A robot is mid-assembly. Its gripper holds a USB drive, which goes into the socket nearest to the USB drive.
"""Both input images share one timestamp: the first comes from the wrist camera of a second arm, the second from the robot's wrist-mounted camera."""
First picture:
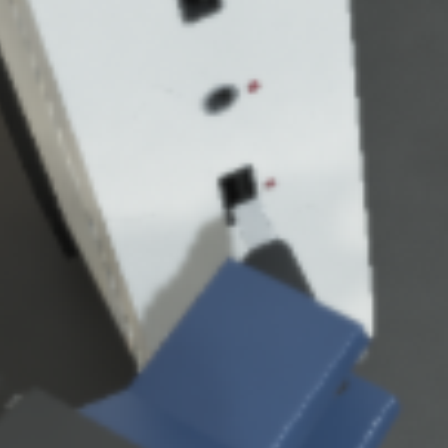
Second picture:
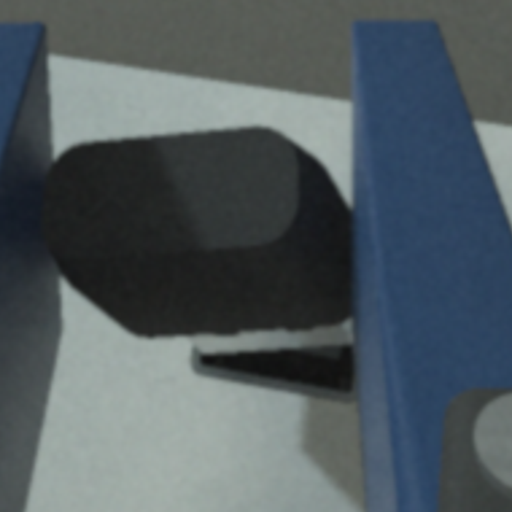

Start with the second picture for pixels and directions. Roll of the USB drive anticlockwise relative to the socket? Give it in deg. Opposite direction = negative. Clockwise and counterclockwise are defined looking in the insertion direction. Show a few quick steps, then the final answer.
Across its leading end, its midline runs from [202, 320] to [355, 310]
Matched to the socket, that would run from [203, 306] to [355, 325]
So it's rolled about 10° anticlockwise
=> 10

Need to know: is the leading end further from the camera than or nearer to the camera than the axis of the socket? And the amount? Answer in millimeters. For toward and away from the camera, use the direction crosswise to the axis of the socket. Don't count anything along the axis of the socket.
0.0 mm

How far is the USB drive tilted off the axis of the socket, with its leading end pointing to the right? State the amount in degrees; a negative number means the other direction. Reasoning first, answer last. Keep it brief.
Leading end at [278, 315]
30 mm back along its center line: [168, 192]
If it were straight, that would be at [270, 131]
The difference has a component of 103.2 px to the left
At about 16.46 px/mm, that's 103.2 / 16.46 = 6.3 mm
Its back end leans asin(6.3 / 30) = 12° that way, so its leading end points to the right
=> 12

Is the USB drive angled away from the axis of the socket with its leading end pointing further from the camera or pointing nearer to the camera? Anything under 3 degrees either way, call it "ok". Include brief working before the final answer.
Leading end at [278, 315]
30 mm back along its center line: [168, 192]
If it were straight, that would be at [270, 131]
The difference has a component of 50.3 px nearer to the camera
At about 16.4 px/mm, that's 50.3 / 16.4 = 3.1 mm
Its back end leans asin(3.1 / 30) = 6° that way, so its leading end points further from the camera
=> further

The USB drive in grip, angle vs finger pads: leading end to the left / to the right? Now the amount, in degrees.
12 degrees right
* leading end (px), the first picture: [257, 227]
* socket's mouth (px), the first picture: [239, 195]
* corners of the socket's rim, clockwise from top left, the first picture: [220, 178], [248, 166], [257, 212], [230, 224]
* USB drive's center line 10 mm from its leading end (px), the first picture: [275, 271]
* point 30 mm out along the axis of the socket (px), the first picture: [325, 342]
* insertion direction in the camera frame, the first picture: [-0.46, -0.76, 0.45]
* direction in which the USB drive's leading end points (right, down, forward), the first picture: [-0.32, -0.71, 0.63]
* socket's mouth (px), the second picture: [279, 347]
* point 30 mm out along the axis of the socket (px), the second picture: [272, 179]
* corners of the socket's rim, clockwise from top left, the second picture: [209, 301], [359, 329], [352, 394], [198, 365]
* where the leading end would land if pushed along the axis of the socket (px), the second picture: [279, 347]
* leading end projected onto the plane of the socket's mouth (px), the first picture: [239, 195]
